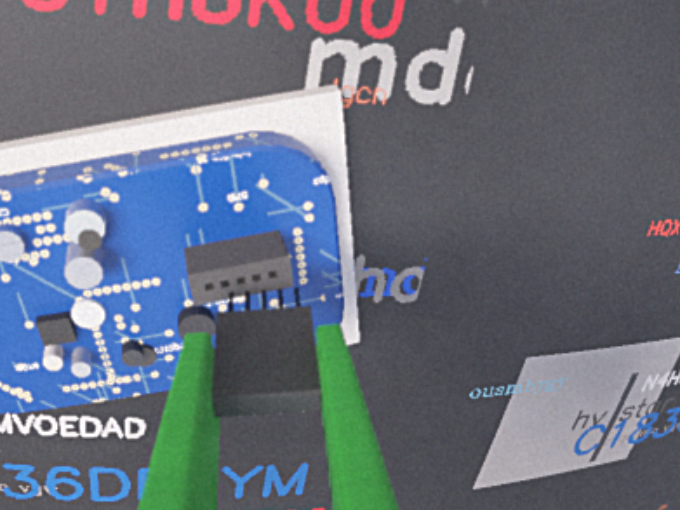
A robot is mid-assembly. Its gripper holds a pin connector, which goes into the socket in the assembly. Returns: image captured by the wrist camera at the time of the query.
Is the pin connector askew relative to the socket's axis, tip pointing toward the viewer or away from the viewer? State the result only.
away

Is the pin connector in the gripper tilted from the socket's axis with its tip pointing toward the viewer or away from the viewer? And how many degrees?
5 degrees away

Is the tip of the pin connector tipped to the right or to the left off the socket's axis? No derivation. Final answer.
right

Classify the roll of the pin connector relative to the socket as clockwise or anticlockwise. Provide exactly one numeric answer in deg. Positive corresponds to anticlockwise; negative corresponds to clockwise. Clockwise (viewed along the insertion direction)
-3

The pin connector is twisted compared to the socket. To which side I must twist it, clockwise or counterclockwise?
Counterclockwise

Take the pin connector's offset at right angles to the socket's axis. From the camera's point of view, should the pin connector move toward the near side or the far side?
Toward the near side.

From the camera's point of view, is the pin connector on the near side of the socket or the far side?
The far side.
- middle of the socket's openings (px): x=241, y=281
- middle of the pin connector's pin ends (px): x=263, y=291
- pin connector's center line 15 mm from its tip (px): x=265, y=349
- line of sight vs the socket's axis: 35 degrees
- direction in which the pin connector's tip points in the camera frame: [-0.08, -0.33, 0.94]
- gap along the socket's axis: 1.9 mm
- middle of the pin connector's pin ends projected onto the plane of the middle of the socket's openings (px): x=261, y=284
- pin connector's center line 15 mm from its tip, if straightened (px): x=282, y=352
